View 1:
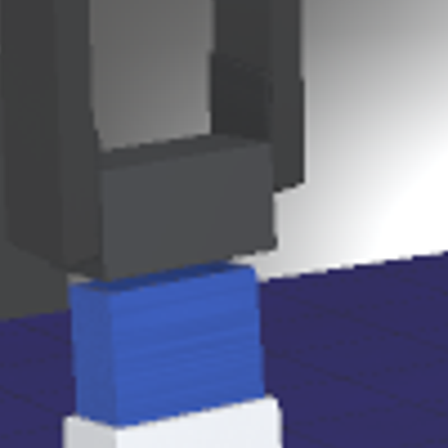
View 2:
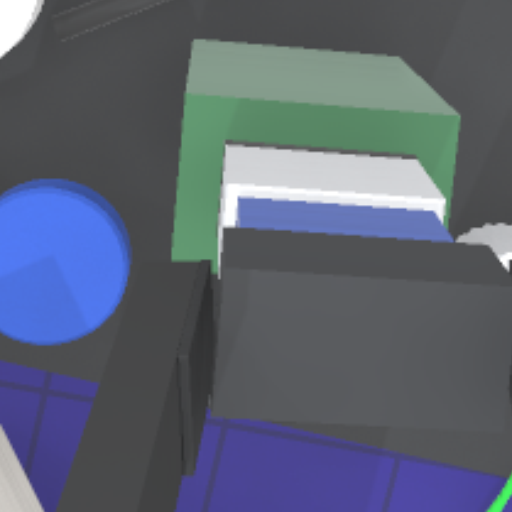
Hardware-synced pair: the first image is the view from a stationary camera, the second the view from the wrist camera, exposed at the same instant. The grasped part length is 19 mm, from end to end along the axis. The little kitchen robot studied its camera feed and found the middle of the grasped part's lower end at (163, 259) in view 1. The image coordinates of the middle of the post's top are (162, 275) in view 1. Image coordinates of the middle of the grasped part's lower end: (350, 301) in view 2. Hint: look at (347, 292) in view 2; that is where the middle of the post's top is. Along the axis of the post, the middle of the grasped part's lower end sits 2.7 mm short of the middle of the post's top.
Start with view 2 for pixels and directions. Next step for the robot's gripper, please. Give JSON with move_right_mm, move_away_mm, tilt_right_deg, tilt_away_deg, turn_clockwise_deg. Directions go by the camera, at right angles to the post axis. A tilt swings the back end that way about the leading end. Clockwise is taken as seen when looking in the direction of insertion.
{"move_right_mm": 0.0, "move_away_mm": -0.3, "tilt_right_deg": 0, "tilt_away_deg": 0, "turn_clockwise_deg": 0}
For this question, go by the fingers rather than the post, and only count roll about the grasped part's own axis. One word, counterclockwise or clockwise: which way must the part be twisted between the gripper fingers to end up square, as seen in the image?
counterclockwise
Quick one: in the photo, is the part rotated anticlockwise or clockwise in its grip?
It's rotated clockwise in its grip.
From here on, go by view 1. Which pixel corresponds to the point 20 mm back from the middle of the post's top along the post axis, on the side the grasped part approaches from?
(155, 160)
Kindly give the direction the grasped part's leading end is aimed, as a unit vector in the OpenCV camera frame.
[0.06, 1.00, 0.05]
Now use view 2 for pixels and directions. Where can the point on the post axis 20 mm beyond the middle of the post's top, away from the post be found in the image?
(364, 345)
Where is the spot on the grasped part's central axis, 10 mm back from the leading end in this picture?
(358, 326)
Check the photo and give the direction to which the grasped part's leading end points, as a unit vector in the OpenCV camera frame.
[-0.11, -0.13, 0.99]
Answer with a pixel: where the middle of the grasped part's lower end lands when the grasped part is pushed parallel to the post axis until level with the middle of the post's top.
(348, 294)
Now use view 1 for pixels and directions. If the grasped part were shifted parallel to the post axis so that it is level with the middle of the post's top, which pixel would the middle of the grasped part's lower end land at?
(164, 275)
